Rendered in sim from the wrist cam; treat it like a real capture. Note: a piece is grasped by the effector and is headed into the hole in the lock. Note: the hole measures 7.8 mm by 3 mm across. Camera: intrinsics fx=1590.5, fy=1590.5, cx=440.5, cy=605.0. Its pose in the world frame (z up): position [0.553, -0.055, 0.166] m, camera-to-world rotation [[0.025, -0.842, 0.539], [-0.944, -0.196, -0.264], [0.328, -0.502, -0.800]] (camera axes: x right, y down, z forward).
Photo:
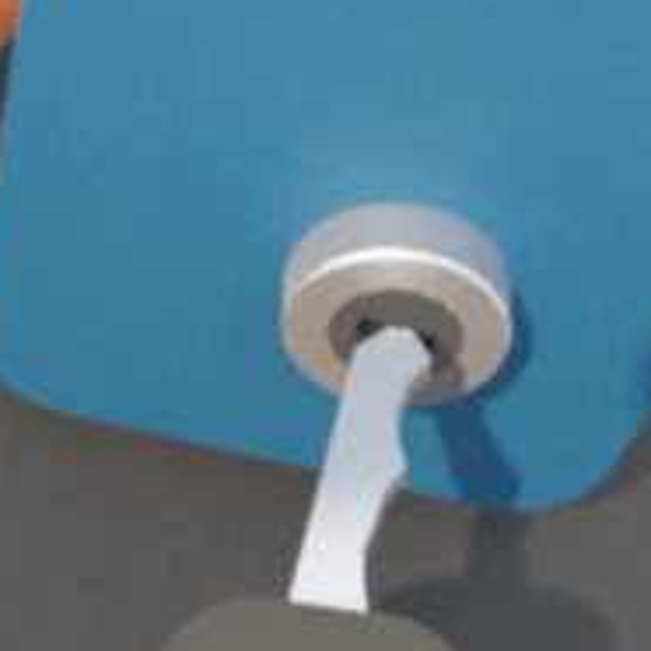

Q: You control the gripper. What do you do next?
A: Swing the piece's back end 8.6 deg right and 2.2 deg toward the camera, pivoting on its tip. Turn it 19.5 deg clockwise, as seen from its back end. Move the piece 4.3 mm away from the camera. Then guide it straight in.

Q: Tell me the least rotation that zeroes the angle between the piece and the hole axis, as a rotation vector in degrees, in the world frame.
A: [0, 5, 8]

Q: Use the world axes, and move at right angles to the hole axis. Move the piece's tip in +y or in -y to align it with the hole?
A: -y

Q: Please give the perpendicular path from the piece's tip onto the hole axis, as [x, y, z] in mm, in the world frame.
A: [0.0, -0.8, -4.2]
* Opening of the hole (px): (395, 336)
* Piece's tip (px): (400, 337)
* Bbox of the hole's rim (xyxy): [352, 316, 439, 355]
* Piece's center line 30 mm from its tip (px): (333, 612)
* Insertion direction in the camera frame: [0.02, -0.84, 0.54]
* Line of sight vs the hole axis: 47.9 deg
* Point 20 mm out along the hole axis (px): (387, 505)
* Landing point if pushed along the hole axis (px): (401, 305)
